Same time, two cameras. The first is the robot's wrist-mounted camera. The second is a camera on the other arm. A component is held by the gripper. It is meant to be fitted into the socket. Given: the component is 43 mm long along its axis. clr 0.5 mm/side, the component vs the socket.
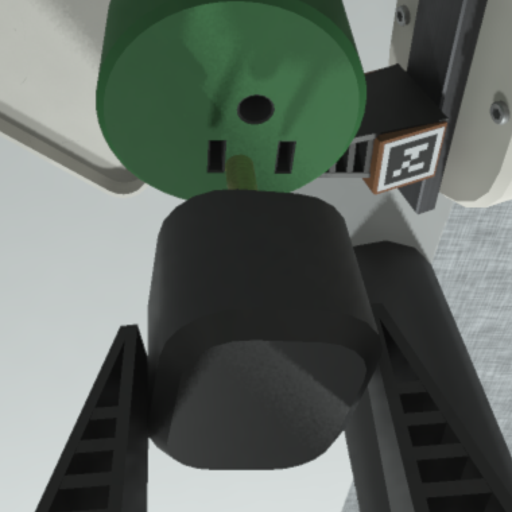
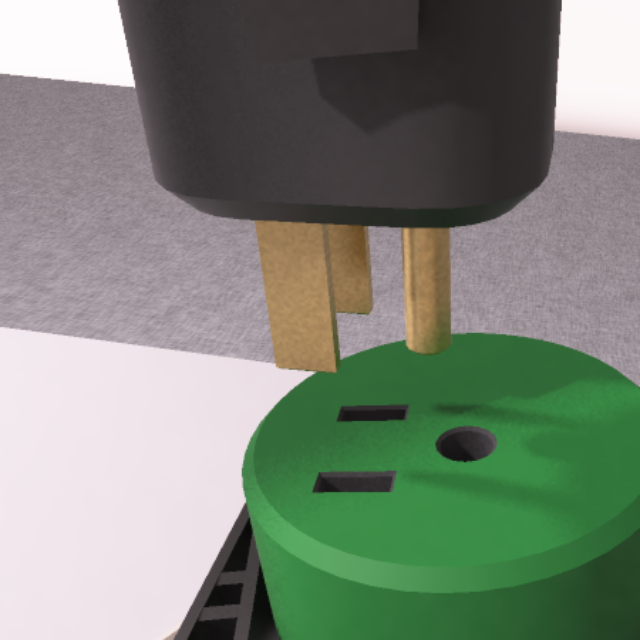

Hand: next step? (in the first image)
Tilt the component's rear end 2.6 degrees to the left and 2.9 degrees further from the camera, pivoting on its tip. Roll it 6.7 degrees anticlockwise, as seen from its rear end. Move the component 4.3 mm to the right and 2.9 mm nearer to the camera. Then slide it straight in.
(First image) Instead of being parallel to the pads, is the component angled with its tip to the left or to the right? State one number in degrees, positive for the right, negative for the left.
-2.6
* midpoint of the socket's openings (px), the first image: (253, 135)
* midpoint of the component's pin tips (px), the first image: (232, 190)
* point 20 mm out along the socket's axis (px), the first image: (261, 216)
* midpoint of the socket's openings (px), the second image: (411, 444)
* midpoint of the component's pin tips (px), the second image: (374, 342)
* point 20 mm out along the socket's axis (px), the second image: (393, 271)
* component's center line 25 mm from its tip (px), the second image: (358, 100)
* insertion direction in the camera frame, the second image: [0.07, 0.89, 0.45]
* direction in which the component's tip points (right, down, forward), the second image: [0.02, 0.87, 0.49]
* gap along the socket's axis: 10.5 mm
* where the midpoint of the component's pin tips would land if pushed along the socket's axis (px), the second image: (384, 424)
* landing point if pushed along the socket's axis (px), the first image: (230, 150)
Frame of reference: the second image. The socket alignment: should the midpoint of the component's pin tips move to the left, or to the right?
right
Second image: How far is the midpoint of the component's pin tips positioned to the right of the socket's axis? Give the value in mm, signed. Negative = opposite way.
-2.7
